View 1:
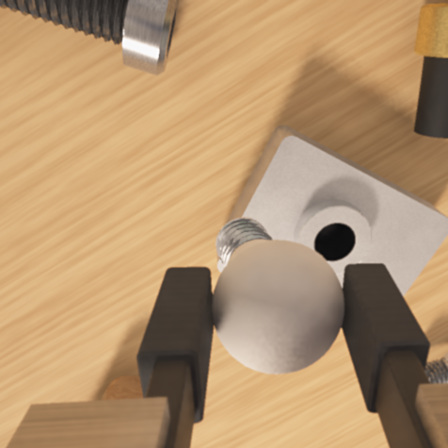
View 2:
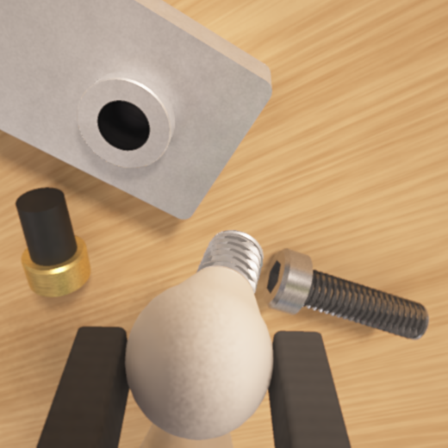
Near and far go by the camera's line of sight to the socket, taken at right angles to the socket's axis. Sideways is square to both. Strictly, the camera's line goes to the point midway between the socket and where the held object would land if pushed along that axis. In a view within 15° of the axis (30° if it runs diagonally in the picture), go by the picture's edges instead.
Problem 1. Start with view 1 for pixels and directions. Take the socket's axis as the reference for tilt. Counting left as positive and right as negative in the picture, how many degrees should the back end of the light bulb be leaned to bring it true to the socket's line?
9°
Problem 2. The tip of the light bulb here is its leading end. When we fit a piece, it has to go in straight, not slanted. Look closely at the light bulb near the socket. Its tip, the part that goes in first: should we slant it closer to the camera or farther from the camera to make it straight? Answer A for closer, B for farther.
B
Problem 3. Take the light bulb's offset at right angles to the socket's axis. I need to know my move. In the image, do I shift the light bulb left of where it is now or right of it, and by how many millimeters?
Right of it, 25.8 mm
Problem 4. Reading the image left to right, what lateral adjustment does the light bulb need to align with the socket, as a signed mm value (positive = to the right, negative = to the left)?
+25.8 mm
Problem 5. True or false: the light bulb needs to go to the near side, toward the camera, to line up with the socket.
False
